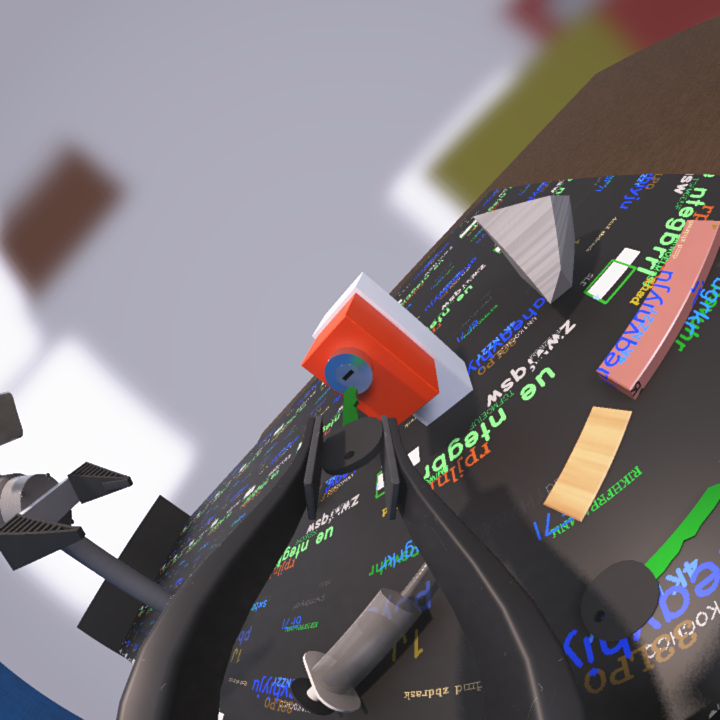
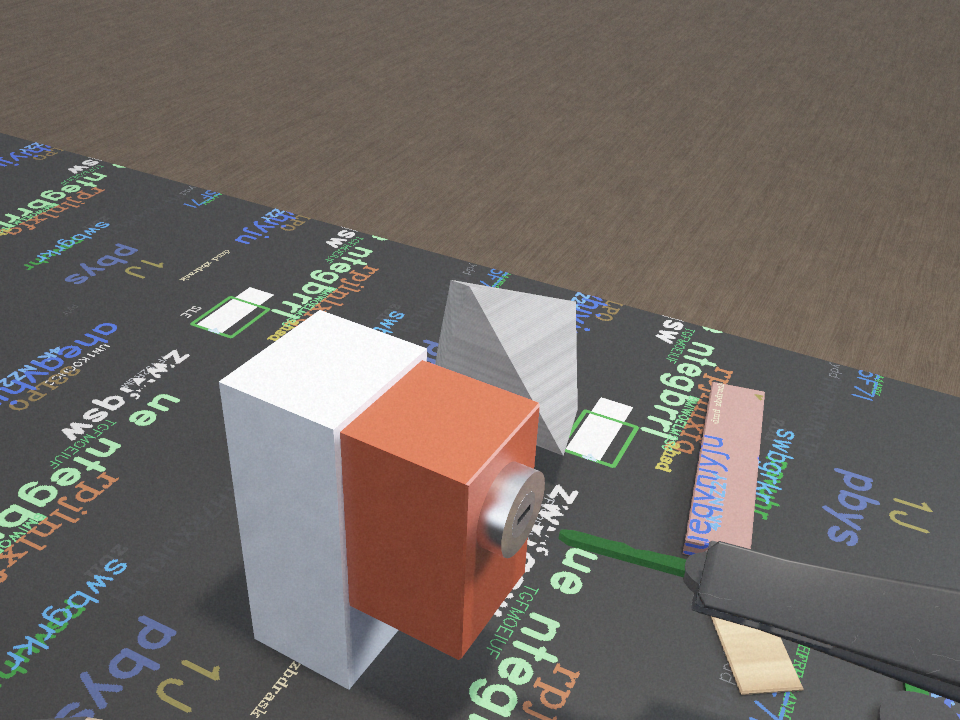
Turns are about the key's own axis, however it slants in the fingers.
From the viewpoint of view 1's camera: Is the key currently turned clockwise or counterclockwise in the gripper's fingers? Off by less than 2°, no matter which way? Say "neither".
Counterclockwise

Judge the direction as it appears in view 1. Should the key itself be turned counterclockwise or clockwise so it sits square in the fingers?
Clockwise

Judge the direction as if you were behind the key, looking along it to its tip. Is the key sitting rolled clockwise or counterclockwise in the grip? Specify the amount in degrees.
30° counterclockwise

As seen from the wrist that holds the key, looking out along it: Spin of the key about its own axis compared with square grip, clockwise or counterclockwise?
Counterclockwise
